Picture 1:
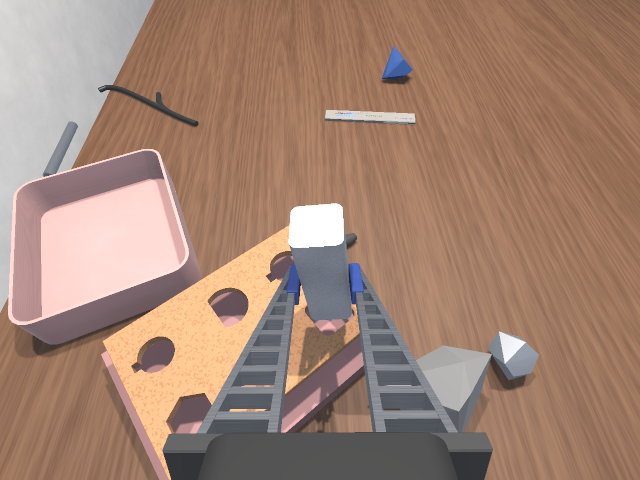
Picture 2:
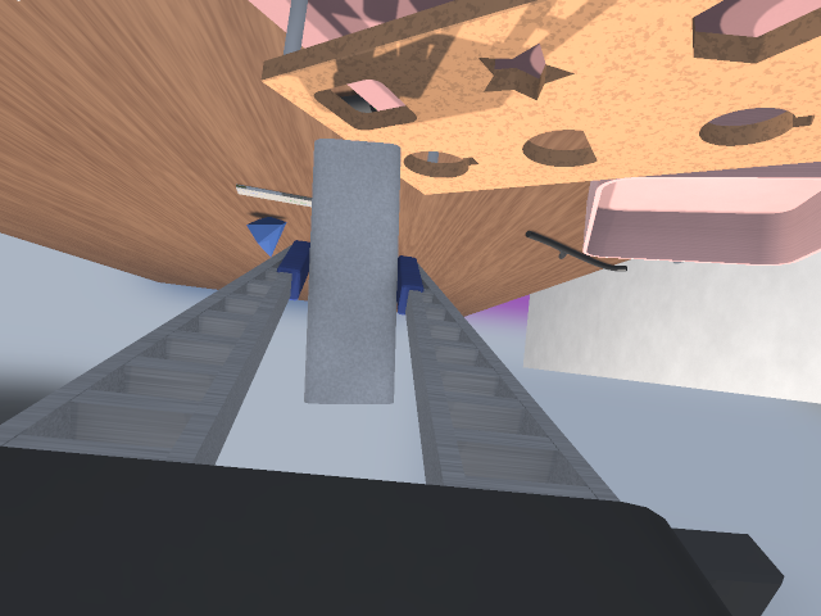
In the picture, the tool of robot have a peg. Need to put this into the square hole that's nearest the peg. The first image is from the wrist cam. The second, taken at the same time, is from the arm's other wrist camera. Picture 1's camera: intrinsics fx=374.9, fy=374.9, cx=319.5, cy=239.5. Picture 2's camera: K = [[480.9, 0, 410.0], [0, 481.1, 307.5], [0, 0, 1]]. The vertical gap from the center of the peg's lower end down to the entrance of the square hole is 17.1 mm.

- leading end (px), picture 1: [330, 300]
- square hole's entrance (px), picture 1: [329, 311]
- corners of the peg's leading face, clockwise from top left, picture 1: [310, 284], [350, 282], [352, 318], [310, 320]
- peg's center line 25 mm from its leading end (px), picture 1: [326, 280]
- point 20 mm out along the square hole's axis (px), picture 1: [329, 297]
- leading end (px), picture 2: [357, 157]
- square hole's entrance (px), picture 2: [366, 107]
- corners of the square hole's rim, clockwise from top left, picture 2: [307, 94], [376, 77], [422, 120], [358, 131]
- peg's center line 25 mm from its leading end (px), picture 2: [354, 234]
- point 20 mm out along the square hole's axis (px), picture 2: [358, 167]
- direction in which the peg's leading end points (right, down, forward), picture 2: [0.03, -1.00, 0.06]
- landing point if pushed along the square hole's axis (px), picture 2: [364, 106]
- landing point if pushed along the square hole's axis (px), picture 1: [330, 312]
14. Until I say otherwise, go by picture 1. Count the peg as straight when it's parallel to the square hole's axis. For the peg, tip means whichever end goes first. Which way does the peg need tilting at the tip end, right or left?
Left
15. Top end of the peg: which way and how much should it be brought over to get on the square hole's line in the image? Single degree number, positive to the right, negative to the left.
5°
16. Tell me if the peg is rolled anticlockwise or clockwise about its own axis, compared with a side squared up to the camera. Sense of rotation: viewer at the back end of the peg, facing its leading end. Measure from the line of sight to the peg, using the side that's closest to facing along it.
clockwise
